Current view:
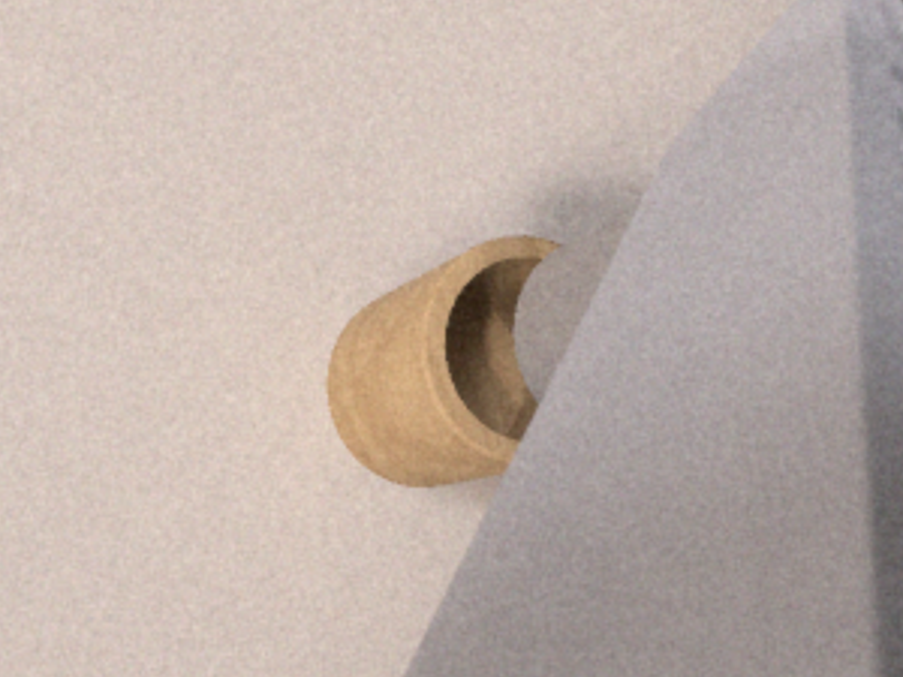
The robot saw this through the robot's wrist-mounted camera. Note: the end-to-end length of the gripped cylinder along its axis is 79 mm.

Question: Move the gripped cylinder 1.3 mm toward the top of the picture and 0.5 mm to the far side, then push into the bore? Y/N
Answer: No. Tilt the gripped cylinder's rear end 2° to the far side, pivoting on its leading end. Then make that move, and guide it straight in.

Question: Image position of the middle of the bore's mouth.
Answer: (532, 348)

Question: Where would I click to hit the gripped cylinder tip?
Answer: (608, 336)

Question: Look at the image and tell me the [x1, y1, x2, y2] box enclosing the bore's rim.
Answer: [444, 257, 613, 442]

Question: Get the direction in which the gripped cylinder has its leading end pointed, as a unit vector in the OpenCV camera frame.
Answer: [-0.47, 0.23, 0.86]

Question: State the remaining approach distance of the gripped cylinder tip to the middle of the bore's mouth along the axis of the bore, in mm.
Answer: 15.9 mm

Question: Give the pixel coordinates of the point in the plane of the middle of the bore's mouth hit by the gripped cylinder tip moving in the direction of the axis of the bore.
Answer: (531, 361)
